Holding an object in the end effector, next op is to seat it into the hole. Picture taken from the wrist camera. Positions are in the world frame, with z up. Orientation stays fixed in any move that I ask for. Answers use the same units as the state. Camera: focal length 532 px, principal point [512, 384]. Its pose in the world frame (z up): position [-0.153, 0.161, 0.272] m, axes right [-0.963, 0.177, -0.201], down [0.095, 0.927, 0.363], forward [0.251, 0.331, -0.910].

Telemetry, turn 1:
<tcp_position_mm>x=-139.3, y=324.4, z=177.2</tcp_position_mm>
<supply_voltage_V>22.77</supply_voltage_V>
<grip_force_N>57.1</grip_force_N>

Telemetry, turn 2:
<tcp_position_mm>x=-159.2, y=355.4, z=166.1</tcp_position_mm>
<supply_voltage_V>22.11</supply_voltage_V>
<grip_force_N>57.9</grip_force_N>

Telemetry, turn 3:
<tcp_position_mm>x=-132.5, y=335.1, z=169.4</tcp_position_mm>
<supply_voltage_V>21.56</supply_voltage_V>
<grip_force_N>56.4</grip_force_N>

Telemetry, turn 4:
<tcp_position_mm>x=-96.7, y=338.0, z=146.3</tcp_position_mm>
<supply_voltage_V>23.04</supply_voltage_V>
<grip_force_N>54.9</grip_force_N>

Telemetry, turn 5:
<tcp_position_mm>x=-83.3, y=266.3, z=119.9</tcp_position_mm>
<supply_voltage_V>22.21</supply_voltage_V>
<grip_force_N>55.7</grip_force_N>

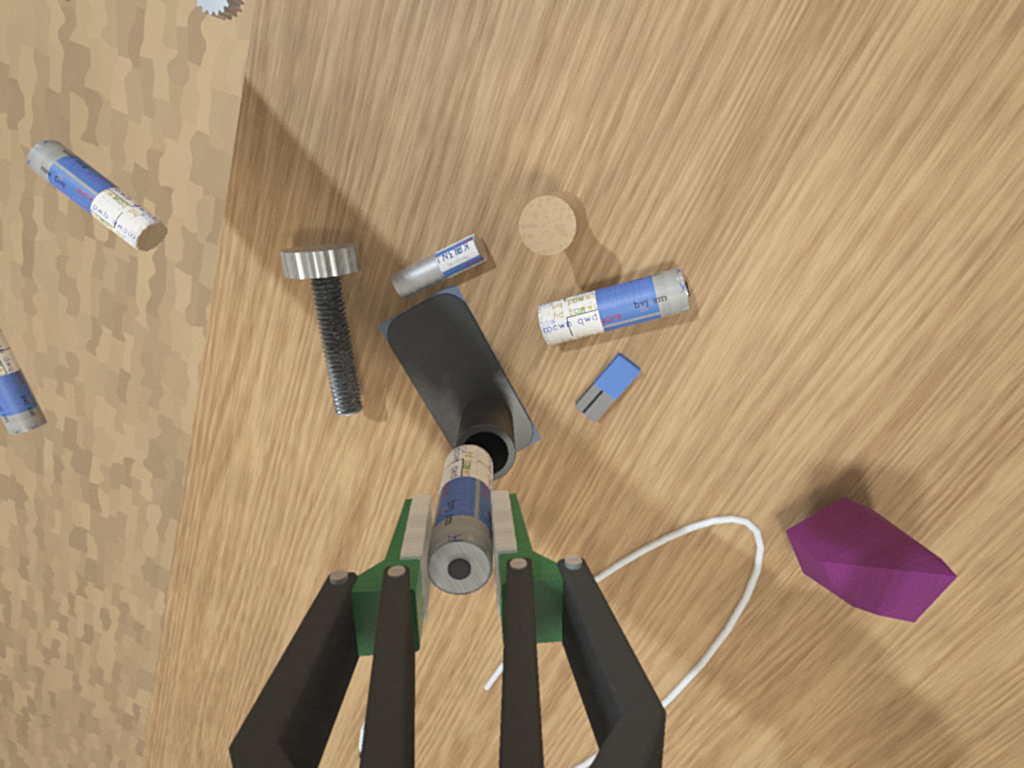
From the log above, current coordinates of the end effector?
x=-83.3, y=266.3, z=119.9

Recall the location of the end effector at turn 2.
x=-159.2, y=355.4, z=166.1
